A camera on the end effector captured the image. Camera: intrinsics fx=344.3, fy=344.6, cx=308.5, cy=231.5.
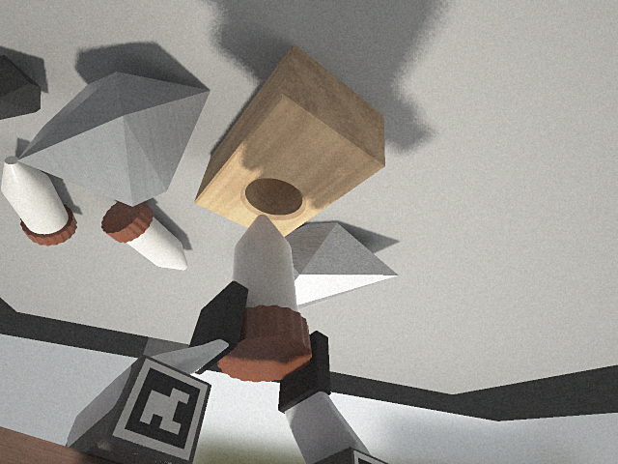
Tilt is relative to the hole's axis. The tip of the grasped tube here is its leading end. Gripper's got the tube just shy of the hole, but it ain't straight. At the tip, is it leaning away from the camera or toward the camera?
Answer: Away
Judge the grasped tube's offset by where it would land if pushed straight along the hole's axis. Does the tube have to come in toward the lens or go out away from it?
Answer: in
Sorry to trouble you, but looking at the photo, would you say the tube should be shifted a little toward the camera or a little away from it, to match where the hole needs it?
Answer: toward
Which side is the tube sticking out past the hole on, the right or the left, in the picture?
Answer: left
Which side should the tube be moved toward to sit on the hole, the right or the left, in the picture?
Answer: right
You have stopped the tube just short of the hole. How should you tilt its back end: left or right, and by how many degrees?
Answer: Left, 9°
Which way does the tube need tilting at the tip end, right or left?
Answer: Right
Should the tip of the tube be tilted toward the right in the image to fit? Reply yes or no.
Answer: yes
